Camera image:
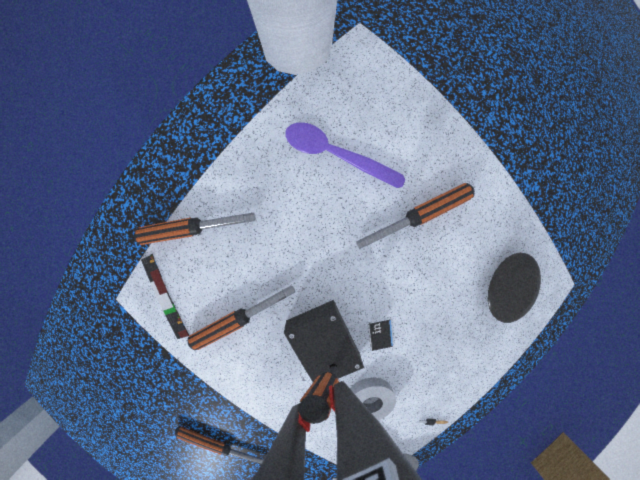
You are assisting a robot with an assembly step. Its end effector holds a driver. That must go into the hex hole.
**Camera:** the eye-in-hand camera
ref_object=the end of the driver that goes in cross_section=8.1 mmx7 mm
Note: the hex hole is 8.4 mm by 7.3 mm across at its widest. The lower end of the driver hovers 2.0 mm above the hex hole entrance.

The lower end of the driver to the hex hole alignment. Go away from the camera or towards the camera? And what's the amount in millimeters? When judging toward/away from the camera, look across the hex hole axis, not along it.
towards, 1.6 mm
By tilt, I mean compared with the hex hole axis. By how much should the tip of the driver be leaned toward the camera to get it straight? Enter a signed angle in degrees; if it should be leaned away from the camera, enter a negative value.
24°
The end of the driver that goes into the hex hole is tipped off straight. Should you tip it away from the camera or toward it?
toward
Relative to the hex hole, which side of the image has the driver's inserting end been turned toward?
Right
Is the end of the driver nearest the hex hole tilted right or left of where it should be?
right
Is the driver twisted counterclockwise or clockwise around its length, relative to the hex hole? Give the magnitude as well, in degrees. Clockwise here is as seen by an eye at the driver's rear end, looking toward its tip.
Can't tell exactly from this view: somewhere between 28° clockwise and 6° counterclockwise. I'd look again from closer, or from another side.
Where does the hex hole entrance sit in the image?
(333, 367)
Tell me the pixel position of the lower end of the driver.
(334, 369)
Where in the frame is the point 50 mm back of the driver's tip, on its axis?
(328, 380)
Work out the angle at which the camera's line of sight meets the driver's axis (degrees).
11°
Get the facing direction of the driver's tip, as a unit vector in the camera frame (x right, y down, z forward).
[0.13, 0.27, 0.95]
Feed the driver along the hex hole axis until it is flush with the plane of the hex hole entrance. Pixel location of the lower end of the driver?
(334, 368)
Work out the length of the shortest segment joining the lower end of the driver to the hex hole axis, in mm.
1.7 mm
